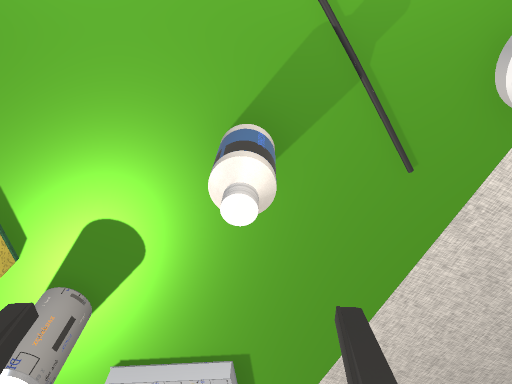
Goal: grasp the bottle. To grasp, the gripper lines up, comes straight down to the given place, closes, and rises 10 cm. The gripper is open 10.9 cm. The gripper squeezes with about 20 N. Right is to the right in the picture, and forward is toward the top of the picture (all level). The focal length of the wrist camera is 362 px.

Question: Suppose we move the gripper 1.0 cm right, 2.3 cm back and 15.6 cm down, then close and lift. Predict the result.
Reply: It slips out of the fingers as they lift.
